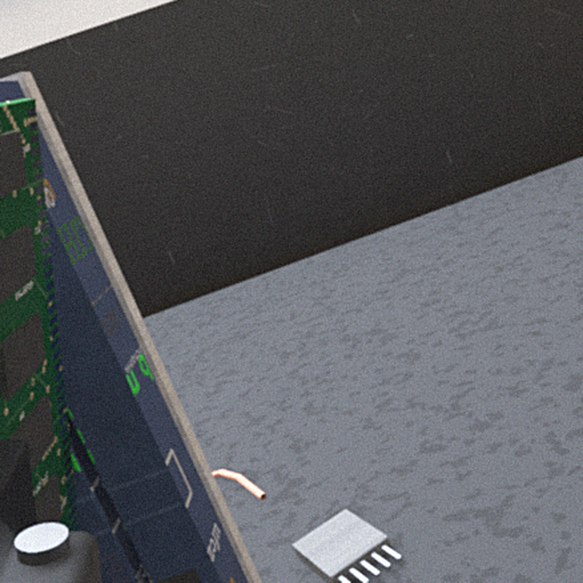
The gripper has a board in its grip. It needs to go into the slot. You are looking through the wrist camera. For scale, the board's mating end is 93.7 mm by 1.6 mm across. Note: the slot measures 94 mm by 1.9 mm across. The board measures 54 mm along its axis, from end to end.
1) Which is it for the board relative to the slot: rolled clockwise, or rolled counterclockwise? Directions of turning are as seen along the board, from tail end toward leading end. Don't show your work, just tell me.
clockwise
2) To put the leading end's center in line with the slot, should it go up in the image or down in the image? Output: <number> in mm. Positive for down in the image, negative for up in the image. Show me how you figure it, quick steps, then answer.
Leading end at (58, 375), slot at (58, 412)
Gap along the axis ≈ 1.7 mm
Pushed straight in, it lands at (62, 372)
Its miss has a component of 40.8 px up in the image
Scale that way ≈ 5.38 px/mm
Offset = 40.8 / 5.38 = 7.6 mm
=> 7.6
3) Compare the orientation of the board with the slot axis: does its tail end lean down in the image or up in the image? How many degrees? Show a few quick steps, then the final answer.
Leading end at (58, 375)
20 mm back along its center line: (14, 429)
If it were straight, that would be at (15, 425)
The difference has a component of 4.1 px down in the image
At about 6.28 px/mm, that's 4.1 / 6.28 = 0.7 mm
Its tail end leans asin(0.7 / 20) = 2° that way, so its leading end points up in the image
=> down, 2°
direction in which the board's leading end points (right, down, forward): [-0.10, -0.27, 0.96]
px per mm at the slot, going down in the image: 5.3
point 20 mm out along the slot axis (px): (16, 467)
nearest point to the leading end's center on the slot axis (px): (55, 417)
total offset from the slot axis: 7.7 mm
